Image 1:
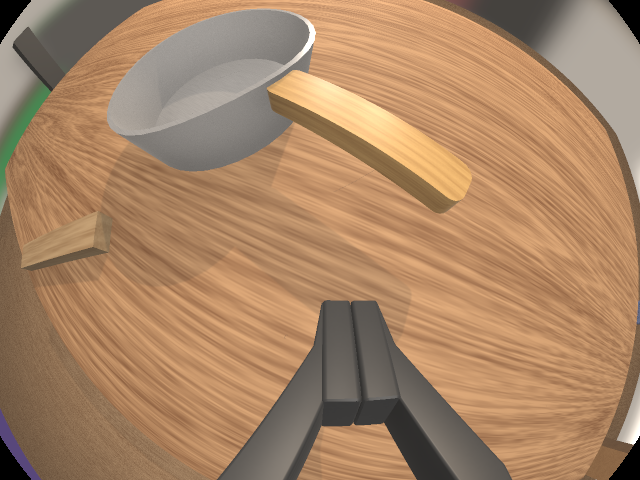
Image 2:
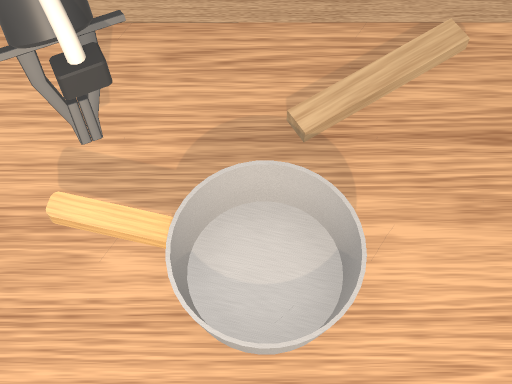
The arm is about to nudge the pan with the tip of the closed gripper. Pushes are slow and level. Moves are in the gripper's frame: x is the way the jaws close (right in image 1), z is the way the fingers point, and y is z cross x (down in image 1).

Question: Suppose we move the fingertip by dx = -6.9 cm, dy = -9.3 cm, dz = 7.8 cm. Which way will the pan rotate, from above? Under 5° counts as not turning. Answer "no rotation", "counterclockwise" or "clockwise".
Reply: no rotation

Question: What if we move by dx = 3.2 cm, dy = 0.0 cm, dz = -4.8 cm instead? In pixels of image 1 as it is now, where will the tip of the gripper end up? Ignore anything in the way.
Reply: (479, 431)

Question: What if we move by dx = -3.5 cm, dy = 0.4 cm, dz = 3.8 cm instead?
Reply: (271, 268)

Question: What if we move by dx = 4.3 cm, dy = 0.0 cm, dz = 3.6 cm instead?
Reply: (425, 267)

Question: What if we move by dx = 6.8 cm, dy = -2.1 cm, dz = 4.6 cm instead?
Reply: (463, 223)

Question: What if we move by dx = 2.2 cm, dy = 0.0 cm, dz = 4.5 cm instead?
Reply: (382, 258)
